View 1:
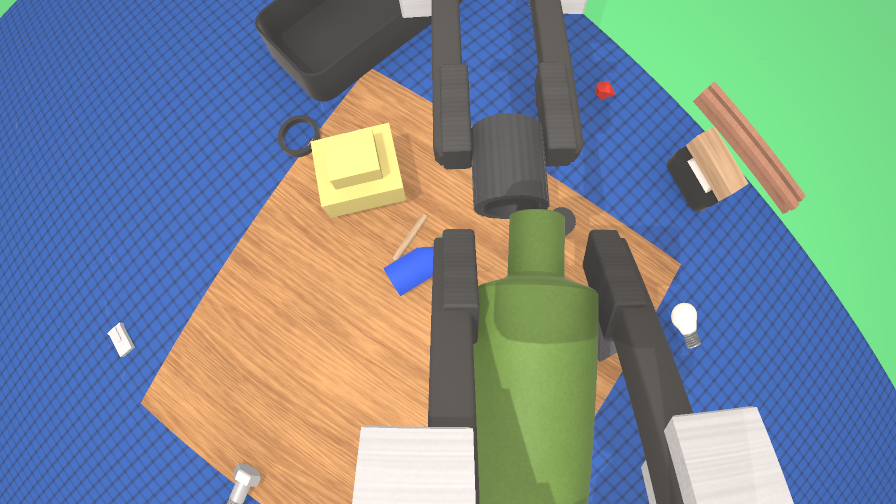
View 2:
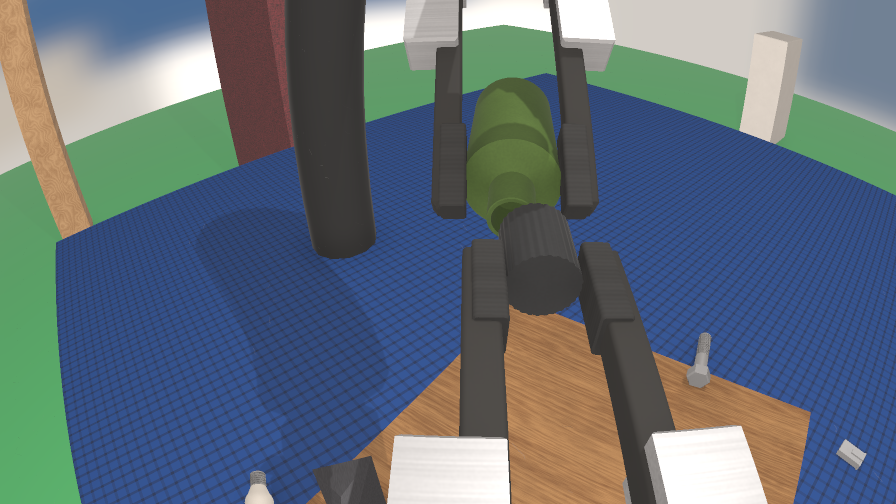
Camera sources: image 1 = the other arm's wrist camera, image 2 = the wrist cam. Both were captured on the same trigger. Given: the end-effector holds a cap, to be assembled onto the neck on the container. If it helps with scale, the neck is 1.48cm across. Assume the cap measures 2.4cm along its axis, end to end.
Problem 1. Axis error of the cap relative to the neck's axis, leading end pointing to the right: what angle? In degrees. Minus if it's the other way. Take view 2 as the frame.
-4.8

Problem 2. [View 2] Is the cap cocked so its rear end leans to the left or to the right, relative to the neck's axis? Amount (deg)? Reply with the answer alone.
4.8 degrees right

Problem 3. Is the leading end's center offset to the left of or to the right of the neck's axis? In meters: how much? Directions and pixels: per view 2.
0.007 m right

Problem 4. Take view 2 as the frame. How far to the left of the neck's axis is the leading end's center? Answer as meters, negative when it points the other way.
-0.007

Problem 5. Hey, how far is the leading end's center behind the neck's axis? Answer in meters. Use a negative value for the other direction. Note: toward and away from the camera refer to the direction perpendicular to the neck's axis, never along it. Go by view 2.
+0.003

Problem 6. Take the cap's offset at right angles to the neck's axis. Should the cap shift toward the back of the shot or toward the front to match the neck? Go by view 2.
Toward the front
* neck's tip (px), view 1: [537, 216]
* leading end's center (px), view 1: [511, 207]
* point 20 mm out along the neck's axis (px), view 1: [537, 148]
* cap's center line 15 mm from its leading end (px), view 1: [508, 157]
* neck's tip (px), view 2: [511, 219]
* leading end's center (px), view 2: [533, 232]
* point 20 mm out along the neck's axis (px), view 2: [510, 261]
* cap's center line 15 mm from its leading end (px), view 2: [539, 265]
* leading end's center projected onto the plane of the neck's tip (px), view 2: [533, 227]
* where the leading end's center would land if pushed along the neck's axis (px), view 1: [511, 217]
